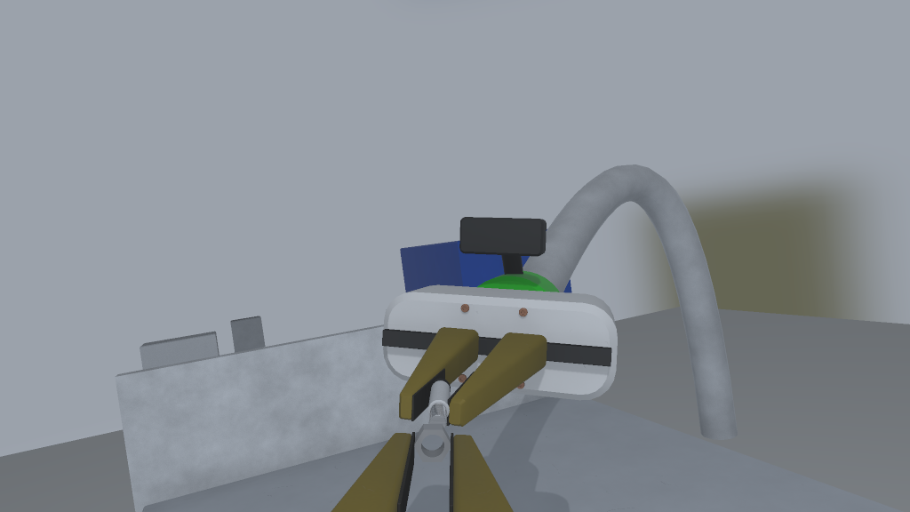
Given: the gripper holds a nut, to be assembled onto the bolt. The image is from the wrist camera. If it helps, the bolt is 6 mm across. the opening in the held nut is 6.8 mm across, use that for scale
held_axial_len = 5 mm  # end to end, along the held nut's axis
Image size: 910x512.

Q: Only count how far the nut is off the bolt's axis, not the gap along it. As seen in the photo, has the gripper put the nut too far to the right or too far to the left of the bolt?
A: It has put it too far to the left.
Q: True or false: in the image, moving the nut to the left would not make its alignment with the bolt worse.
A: False
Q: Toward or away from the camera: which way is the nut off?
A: Toward the camera
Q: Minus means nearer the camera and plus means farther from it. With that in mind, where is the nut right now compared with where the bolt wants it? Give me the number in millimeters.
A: -1.1 mm
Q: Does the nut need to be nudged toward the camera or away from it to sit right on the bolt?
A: Away from it
